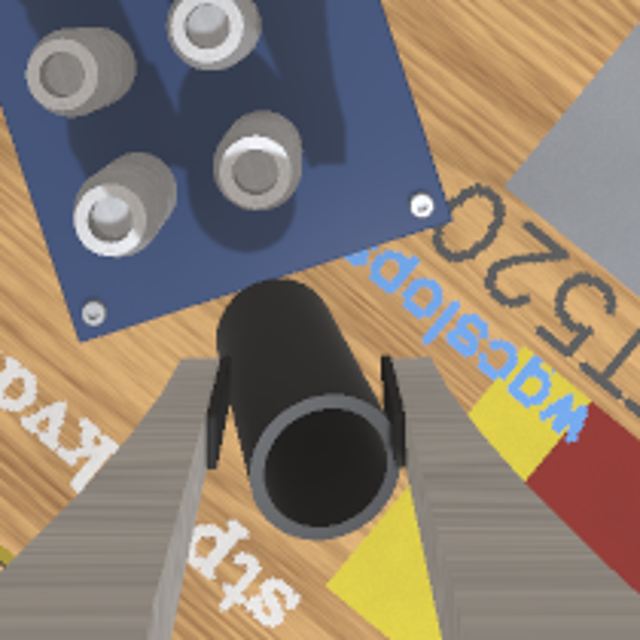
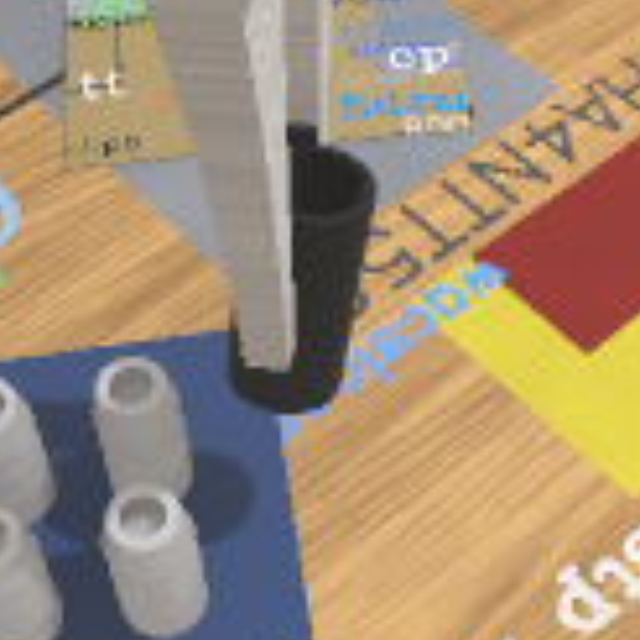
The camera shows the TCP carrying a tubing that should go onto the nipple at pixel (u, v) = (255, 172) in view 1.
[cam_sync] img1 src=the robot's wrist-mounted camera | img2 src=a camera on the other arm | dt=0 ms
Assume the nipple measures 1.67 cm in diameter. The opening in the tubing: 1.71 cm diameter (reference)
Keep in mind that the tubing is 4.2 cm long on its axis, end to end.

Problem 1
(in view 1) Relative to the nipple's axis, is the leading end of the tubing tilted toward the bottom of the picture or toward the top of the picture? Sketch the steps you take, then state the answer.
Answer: Leading end at (274,335)
30 mm back along its center line: (308,421)
If it were straight, that would be at (268,399)
The difference has a component of 24.6 px toward the bottom of the picture
At about 6.81 px/mm, that's 24.6 / 6.81 = 3.6 mm
Its back end leans asin(3.6 / 30) = 7° that way, so its leading end points toward the top of the picture
Answer: Up

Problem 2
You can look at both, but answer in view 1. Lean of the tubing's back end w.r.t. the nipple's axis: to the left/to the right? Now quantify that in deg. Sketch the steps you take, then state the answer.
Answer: Leading end at (274,335)
30 mm back along its center line: (308,421)
If it were straight, that would be at (268,399)
The difference has a component of 39.9 px to the right
At about 6.81 px/mm, that's 39.9 / 6.81 = 5.9 mm
Its back end leans asin(5.9 / 30) = 11° that way, so its leading end points to the left
Answer: Right, 11°

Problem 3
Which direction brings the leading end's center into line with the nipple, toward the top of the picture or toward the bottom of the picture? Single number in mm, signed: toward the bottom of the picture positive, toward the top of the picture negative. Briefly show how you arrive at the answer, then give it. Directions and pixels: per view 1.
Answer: Leading end at (274,335), nipple at (255,172)
Gap along the axis ≈ 4.8 mm
Pushed straight on, it lands at (275,326)
Its miss has a component of 154.5 px toward the bottom of the picture
Scale that way ≈ 5.53 px/mm
Offset = 154.5 / 5.53 = 27.9 mm
Answer: -27.9
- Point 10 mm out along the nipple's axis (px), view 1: (252,180)
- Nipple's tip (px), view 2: (131,385)
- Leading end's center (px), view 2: (284,372)
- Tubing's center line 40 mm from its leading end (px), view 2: (310,193)
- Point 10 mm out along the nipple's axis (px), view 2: (123,352)
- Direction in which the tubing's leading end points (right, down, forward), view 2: [-0.14, 0.71, 0.69]
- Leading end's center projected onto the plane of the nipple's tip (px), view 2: (285,388)

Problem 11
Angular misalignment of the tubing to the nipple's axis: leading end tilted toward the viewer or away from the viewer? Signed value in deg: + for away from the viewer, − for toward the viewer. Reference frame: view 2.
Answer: -8
